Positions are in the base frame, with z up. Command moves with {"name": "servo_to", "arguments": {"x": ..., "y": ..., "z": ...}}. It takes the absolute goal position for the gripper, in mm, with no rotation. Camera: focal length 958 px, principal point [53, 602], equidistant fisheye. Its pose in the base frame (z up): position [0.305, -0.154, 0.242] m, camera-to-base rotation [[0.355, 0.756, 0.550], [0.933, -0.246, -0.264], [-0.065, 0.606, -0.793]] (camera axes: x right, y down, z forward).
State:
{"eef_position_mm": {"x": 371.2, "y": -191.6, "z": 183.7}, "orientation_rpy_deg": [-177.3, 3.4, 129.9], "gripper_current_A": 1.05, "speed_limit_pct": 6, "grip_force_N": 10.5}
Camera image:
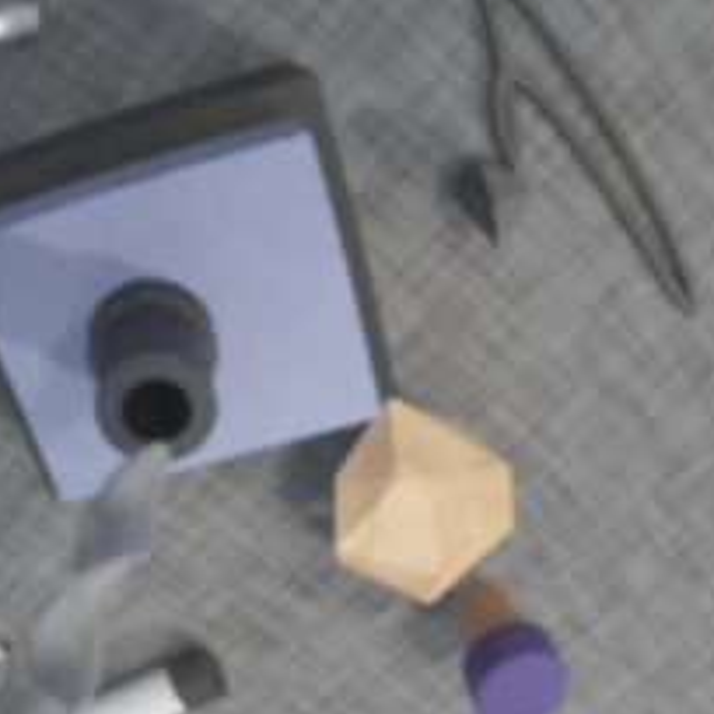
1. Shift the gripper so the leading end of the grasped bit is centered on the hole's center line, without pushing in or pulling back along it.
{"name": "servo_to", "arguments": {"x": 368.0, "y": -189.2, "z": 183.7}}
